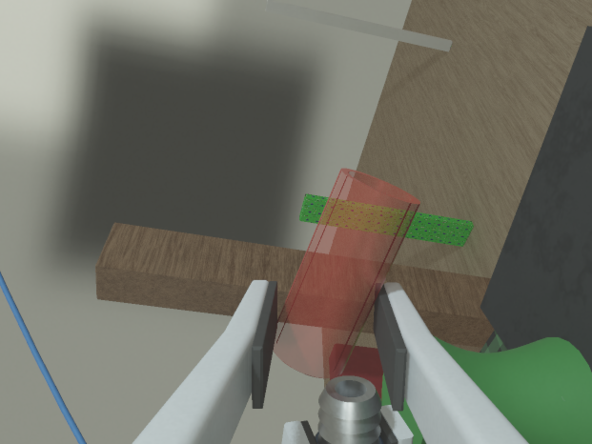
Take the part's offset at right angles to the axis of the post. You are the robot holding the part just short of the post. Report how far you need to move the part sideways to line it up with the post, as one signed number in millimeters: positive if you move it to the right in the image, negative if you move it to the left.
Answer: +11.1 mm
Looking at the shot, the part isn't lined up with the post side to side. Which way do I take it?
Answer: Right
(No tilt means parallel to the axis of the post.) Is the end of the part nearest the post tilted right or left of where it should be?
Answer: left
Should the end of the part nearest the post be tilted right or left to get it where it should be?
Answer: right
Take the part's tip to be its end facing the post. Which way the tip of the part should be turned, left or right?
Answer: It should be turned to the right.
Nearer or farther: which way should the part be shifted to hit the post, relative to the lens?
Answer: Nearer
